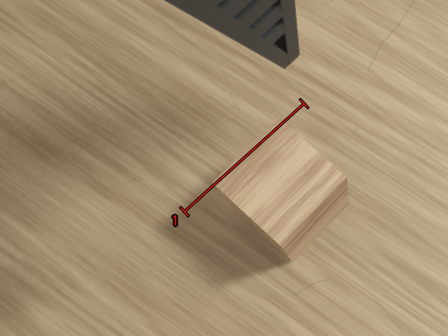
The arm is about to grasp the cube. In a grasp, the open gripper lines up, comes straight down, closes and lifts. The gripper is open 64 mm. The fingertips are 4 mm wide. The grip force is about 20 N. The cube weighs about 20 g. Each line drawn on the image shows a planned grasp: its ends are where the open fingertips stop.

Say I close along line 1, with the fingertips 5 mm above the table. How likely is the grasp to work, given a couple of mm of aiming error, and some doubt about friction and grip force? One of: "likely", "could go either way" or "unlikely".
unlikely
